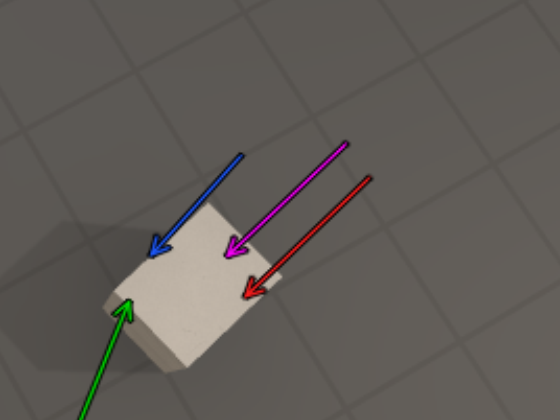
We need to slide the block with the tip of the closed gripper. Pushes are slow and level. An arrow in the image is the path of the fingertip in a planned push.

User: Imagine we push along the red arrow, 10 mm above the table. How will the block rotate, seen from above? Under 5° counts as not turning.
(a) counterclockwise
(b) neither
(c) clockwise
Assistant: c
